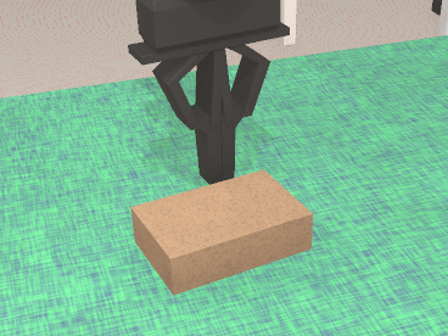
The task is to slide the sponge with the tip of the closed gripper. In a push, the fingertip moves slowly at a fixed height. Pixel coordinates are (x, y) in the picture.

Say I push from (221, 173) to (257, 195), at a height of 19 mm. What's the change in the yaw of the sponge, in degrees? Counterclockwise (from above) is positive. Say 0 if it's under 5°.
-20
